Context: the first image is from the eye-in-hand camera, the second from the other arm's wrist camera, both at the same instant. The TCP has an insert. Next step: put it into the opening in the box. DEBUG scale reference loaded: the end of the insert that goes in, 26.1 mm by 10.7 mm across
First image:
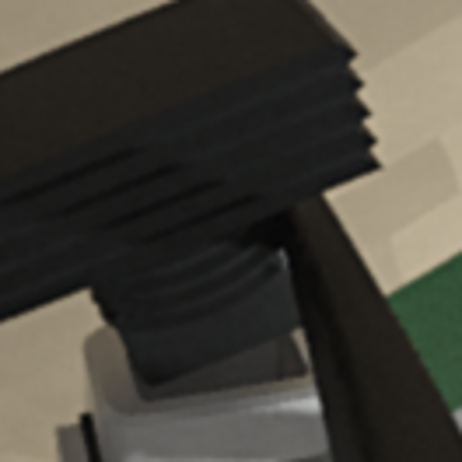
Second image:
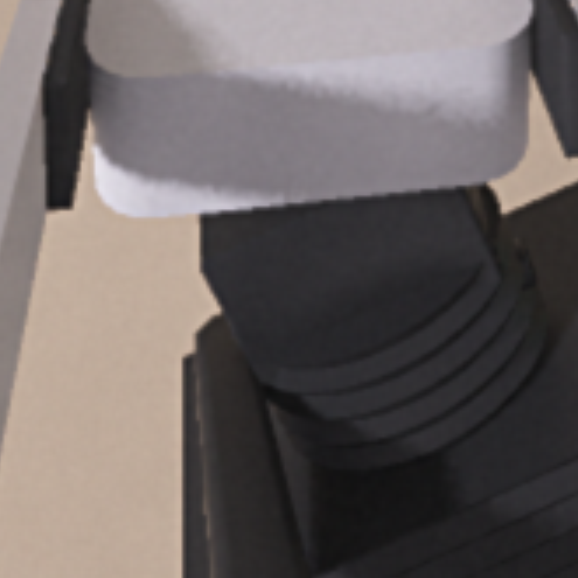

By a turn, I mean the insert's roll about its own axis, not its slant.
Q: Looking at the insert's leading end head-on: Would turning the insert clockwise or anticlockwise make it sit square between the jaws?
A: Anticlockwise

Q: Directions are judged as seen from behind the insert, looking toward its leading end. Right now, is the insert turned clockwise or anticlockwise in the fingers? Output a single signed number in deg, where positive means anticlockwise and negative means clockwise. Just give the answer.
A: 11

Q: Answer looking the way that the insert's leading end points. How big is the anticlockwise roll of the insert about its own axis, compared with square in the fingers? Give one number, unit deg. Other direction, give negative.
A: 11

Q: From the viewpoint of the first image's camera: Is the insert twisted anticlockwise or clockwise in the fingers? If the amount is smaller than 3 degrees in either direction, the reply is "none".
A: Anticlockwise
